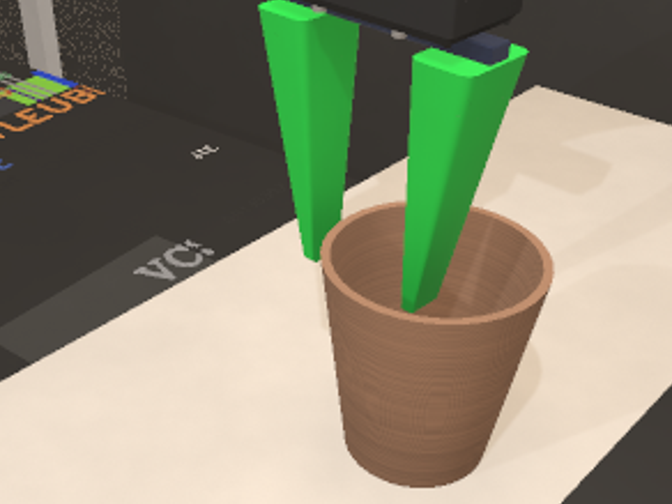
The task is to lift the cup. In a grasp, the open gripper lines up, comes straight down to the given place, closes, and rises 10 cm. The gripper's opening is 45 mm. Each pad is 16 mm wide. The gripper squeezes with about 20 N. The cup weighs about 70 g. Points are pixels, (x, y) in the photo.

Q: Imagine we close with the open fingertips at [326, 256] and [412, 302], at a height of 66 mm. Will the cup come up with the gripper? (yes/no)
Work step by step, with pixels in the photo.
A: Way in: clear.
The fingers overlap it by 23 mm from their tips.
Width at the pads: 6 mm
Once gripped, the pads press on it head-on.
Weight: about 70 g
Center of mass: [423, 359], 38 mm horizontally from the middle of where it's gripped
The pads can hold that.
Answer: yes
